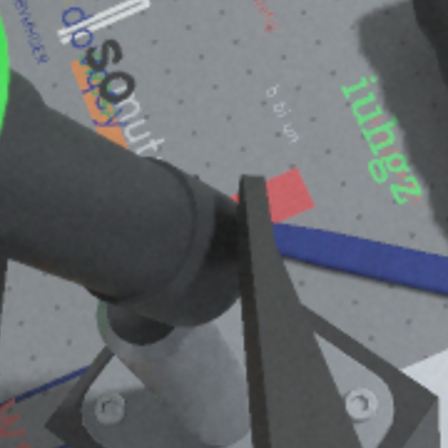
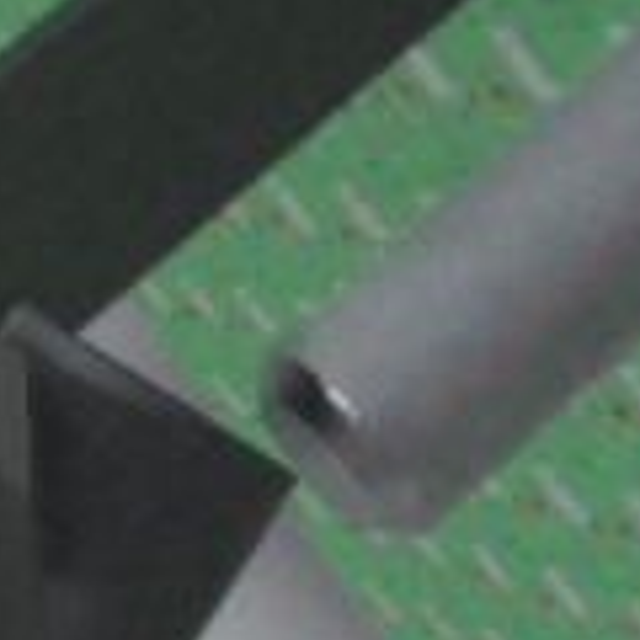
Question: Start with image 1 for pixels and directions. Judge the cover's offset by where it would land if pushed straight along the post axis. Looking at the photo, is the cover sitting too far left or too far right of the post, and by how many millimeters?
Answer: Too far right, 6.6 mm
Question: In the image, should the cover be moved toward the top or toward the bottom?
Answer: Bottom
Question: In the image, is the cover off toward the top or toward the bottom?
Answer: Top
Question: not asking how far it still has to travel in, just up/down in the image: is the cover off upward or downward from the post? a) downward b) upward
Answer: b
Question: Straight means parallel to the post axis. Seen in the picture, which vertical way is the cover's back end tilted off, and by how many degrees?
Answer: Down, 3°
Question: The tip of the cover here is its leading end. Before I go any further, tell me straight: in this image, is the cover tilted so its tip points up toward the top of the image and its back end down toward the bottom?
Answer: Yes
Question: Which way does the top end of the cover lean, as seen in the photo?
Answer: Left
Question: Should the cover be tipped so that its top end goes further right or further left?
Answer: right
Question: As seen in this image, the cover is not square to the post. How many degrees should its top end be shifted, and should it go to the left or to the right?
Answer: 20 degrees, to the right
